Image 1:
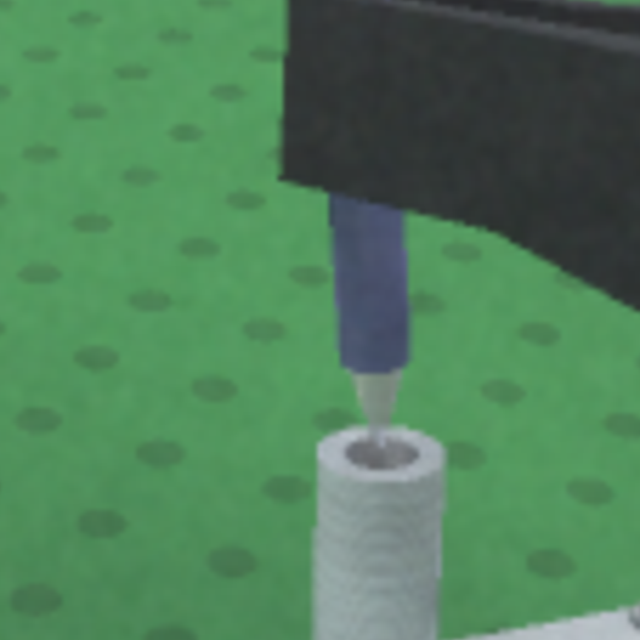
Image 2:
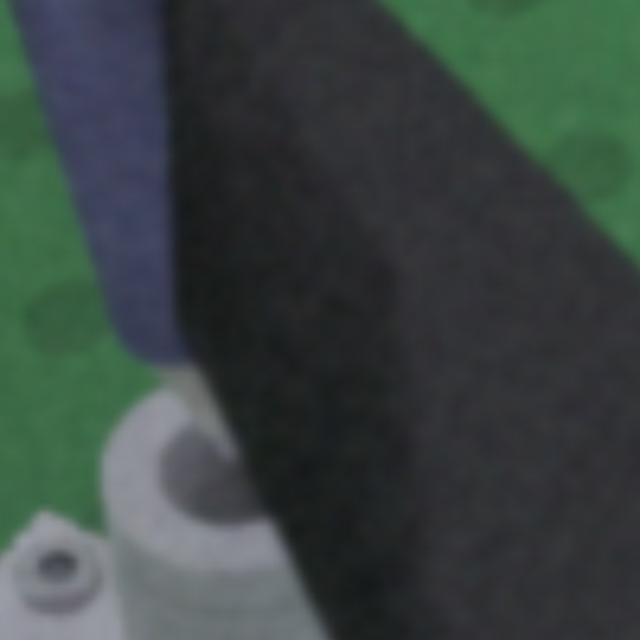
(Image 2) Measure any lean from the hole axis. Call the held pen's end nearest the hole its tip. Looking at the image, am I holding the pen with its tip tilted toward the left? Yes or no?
No
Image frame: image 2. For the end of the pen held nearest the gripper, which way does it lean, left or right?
left
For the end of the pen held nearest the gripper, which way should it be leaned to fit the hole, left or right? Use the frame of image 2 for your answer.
right
